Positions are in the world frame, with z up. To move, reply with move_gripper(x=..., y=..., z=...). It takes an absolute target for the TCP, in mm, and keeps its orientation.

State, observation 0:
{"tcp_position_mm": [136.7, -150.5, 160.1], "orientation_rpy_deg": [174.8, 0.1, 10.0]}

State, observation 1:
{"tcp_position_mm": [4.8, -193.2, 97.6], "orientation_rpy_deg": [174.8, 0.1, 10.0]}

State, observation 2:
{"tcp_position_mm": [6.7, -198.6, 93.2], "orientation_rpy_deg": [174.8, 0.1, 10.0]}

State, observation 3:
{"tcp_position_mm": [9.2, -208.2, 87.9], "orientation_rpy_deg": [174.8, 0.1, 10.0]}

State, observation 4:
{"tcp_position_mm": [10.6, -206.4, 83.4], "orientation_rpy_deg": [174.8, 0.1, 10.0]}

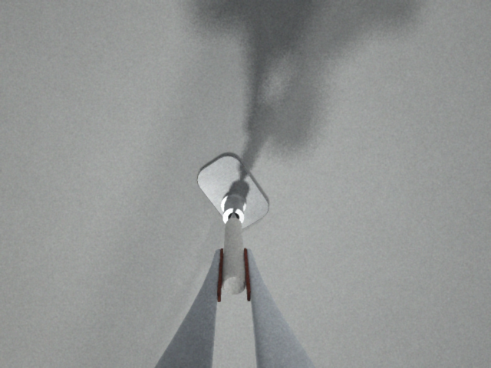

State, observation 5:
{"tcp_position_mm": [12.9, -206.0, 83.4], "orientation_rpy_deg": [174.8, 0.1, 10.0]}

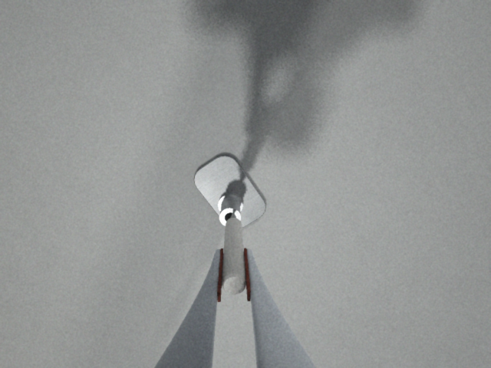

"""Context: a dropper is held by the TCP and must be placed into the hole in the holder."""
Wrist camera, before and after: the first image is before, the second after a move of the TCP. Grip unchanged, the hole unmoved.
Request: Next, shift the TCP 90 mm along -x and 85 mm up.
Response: move_gripper(x=-77.1, y=-206.0, z=168.4)
